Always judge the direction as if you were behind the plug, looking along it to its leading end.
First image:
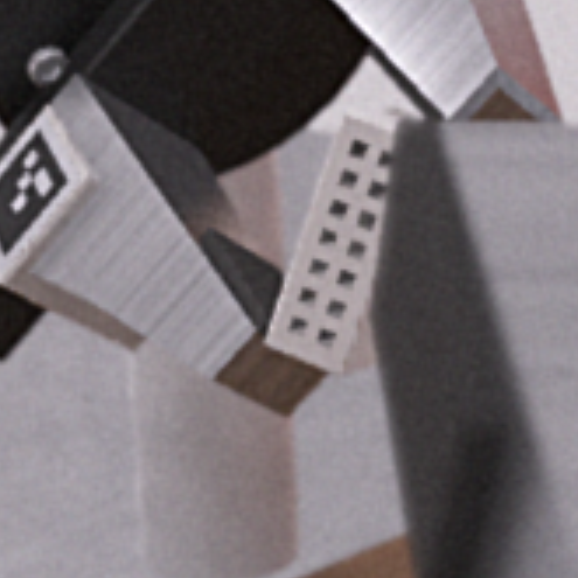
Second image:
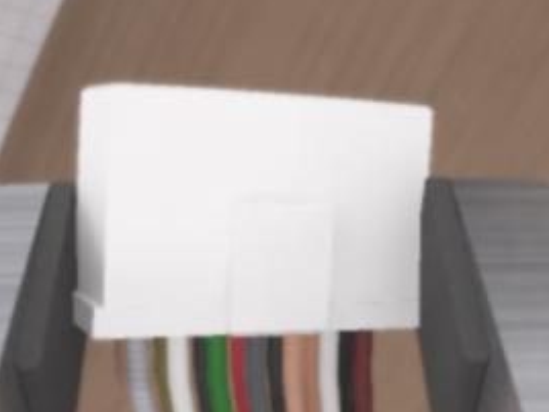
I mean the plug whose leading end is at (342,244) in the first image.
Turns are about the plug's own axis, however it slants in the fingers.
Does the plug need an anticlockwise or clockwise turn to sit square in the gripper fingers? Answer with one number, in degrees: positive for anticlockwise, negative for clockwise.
23
